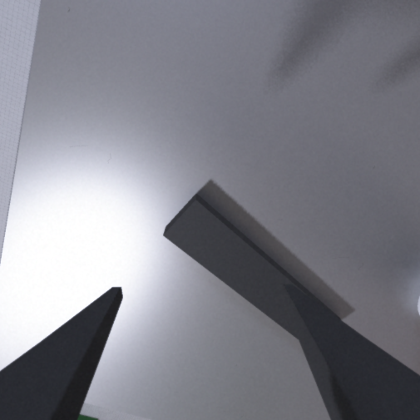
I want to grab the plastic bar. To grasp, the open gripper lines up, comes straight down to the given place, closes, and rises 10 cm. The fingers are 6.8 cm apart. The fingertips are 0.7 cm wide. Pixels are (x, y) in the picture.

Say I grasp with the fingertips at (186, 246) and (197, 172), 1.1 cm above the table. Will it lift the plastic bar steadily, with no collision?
No
